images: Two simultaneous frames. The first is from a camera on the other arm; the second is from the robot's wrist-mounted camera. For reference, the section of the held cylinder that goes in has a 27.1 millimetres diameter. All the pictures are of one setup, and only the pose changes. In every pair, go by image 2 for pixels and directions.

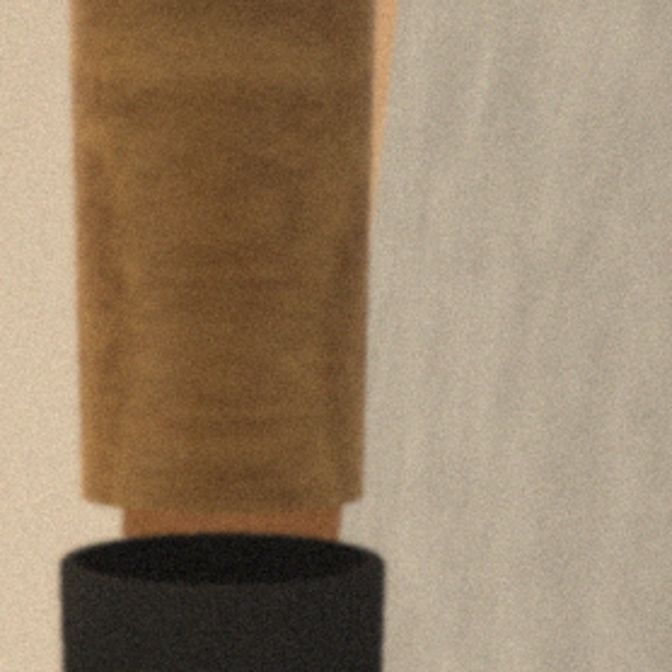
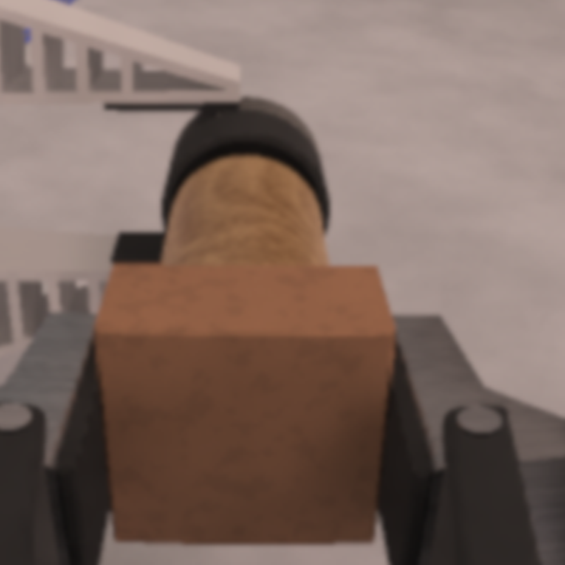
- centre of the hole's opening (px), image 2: (245, 213)
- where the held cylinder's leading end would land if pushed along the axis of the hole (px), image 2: (245, 213)
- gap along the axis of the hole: 6.1 mm

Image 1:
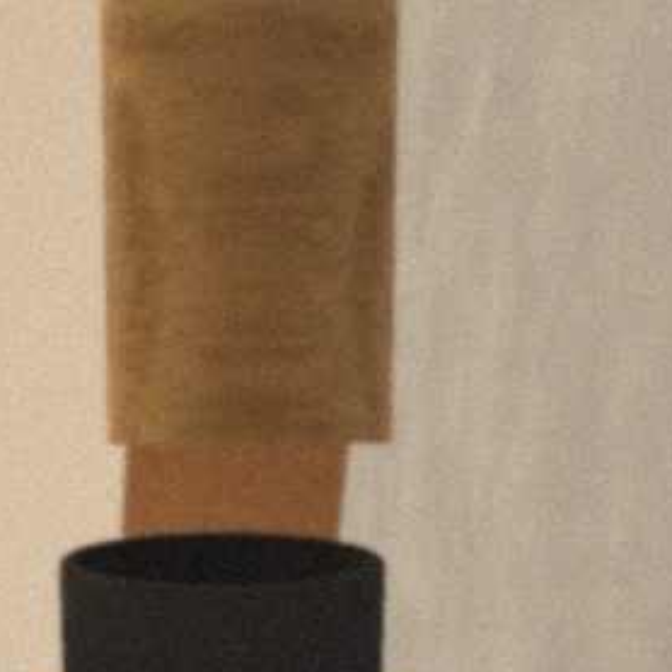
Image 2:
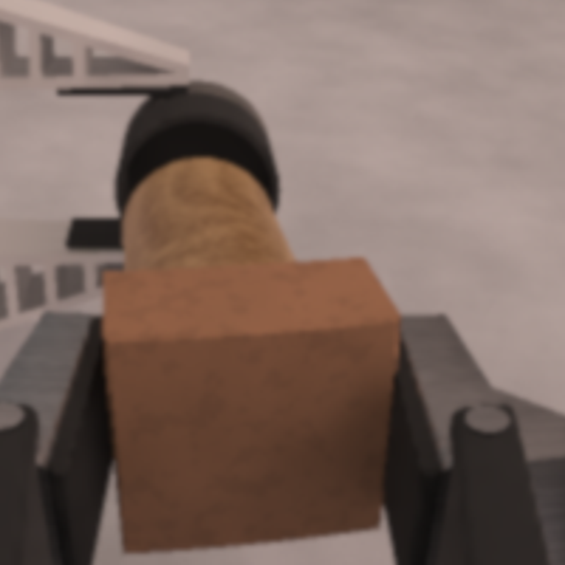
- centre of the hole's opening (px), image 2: (197, 193)
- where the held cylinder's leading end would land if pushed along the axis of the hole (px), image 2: (197, 205)
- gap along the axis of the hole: 10.9 mm

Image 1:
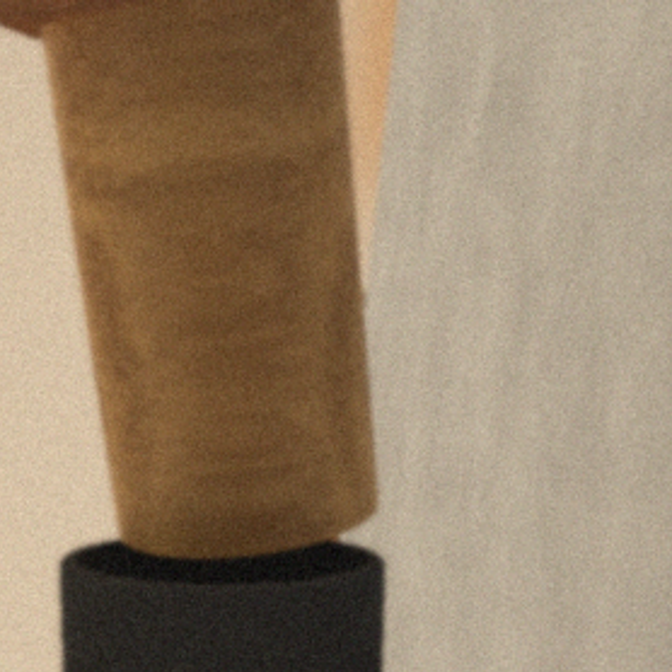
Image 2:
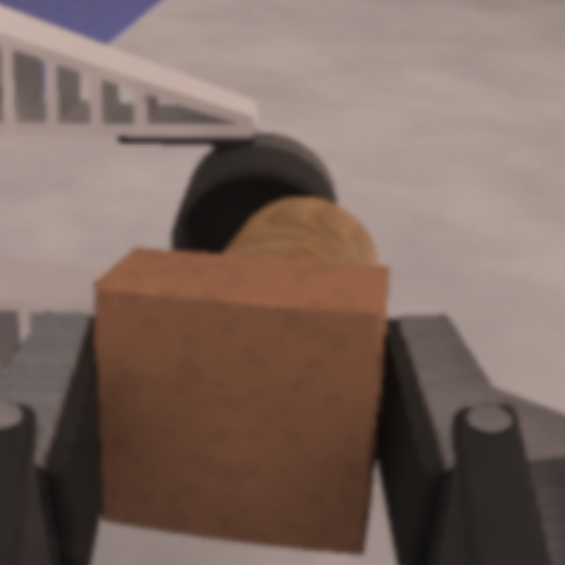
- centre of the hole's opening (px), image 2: (256, 248)
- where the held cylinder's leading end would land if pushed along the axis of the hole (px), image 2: (305, 263)
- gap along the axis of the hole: 2.8 mm
